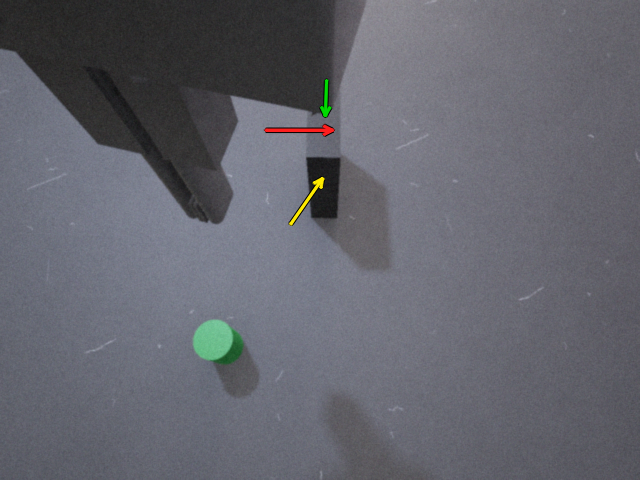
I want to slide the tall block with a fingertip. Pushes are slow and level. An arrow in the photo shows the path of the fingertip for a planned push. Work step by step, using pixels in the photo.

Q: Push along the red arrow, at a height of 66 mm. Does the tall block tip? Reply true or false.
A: Center of mass: [324, 153]
Path: [266, 130] to [332, 130]
The push is 66 mm up, and the edge of the base is 10 mm past the center of mass.
Tipping takes table friction over about 0.2, and most tables have more.
Answer: true
